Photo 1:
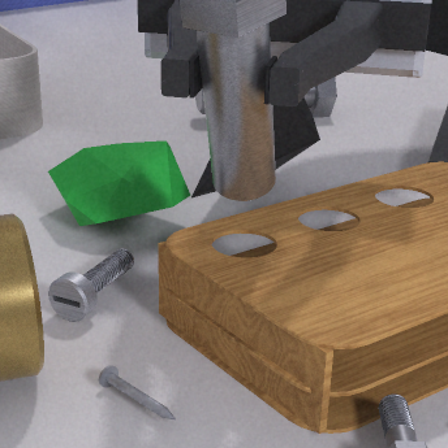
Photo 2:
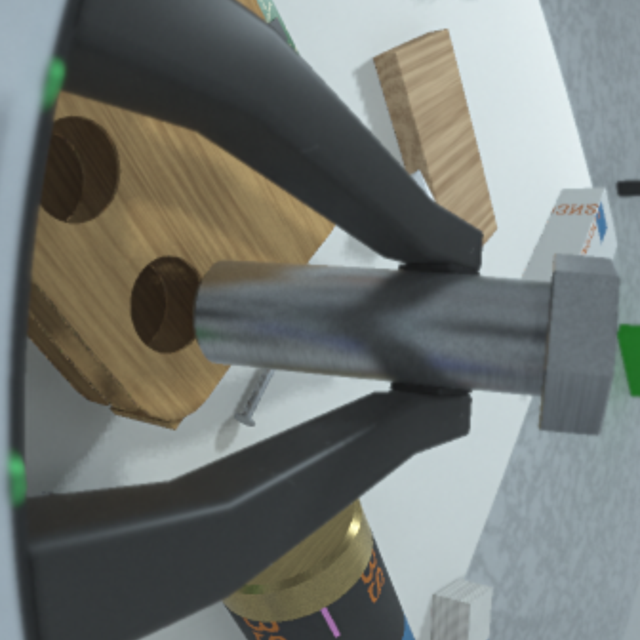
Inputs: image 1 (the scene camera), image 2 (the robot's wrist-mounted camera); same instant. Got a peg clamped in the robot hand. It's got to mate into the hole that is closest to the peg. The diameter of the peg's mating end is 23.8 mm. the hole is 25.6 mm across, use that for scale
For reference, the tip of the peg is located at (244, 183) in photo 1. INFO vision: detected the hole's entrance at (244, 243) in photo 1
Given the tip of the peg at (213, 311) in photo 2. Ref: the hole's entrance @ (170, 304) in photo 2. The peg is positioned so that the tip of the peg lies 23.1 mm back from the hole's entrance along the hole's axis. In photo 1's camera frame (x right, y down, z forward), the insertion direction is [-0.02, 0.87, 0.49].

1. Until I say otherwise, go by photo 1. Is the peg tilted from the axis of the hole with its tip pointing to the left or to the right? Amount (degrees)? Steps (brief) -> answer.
Tip at (244, 183)
50 mm back along its center line: (236, 72)
If it were straight, that would be at (249, 50)
The difference has a component of 12.0 px to the left
At about 2.89 px/mm, that's 12.0 / 2.89 = 4.2 mm
Its back end leans asin(4.2 / 50) = 5° that way, so its tip points to the right
So: 5 degrees right

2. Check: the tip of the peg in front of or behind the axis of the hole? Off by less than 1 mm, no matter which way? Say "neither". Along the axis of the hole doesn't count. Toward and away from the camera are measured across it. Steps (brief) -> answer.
Photo 1: tip at (244, 183), hole at (244, 243)
Photo 2: tip at (213, 311), hole at (170, 304)
Let g be the gap along the axis, d the offset away from photo 1's camera, and s the offset to the right in photo 1
s ≈ -0.7 mm
In photo 1 it looks 22.7 mm out along the axis: 0.91 g + 0.42 d = 22.7
In photo 2 it looks 10.3 mm out along the axis: 0.59 g - 0.8 d - 0.1 s = 10.3
Solving: g = 23.0 mm, d = 4.2 mm
So: Behind

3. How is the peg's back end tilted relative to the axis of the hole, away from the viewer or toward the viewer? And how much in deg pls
20 degrees toward

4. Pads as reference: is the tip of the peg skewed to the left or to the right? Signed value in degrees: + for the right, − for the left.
1

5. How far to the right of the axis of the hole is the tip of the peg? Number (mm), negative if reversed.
-0.7
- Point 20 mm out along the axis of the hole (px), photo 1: (246, 195)
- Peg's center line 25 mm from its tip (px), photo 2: (313, 319)
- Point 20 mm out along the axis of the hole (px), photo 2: (218, 306)
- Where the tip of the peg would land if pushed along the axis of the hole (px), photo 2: (157, 309)
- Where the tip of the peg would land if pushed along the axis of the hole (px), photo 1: (242, 238)

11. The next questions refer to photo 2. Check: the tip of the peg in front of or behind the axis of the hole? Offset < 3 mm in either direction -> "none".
In front

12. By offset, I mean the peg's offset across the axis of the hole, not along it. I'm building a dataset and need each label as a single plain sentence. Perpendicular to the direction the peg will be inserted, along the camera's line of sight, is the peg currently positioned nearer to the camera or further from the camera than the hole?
It is positioned nearer to the camera.
